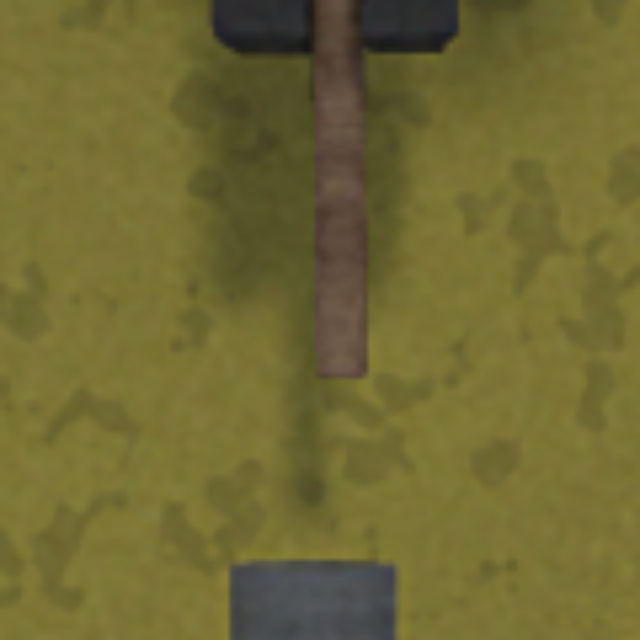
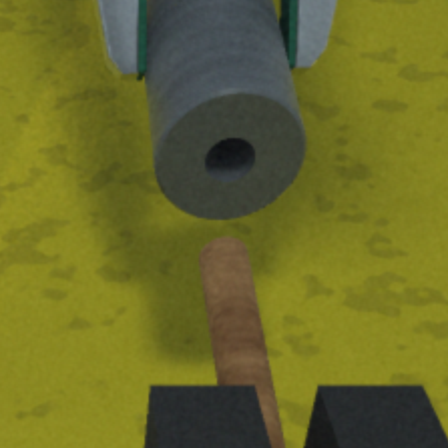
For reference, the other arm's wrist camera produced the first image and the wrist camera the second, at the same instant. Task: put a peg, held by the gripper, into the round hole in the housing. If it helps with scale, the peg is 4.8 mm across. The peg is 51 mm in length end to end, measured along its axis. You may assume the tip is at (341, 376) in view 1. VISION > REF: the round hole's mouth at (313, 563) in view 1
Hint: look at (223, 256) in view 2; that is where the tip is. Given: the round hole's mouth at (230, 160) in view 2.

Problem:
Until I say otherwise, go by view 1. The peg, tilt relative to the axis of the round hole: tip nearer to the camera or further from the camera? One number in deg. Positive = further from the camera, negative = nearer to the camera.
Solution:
0.0
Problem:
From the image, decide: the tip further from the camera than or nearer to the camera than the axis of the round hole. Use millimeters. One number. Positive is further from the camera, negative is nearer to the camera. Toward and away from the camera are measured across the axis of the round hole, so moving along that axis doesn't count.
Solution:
-1
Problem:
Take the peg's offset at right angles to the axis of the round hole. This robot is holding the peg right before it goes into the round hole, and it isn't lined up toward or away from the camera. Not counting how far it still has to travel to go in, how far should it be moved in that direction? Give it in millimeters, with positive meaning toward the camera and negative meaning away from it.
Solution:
-1 mm
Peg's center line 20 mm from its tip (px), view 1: (340, 148)
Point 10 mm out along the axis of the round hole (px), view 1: (313, 457)
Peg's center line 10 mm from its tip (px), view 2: (235, 328)
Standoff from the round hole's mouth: 17 mm
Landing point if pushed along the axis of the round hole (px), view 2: (206, 149)
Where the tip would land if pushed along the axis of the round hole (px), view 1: (341, 564)
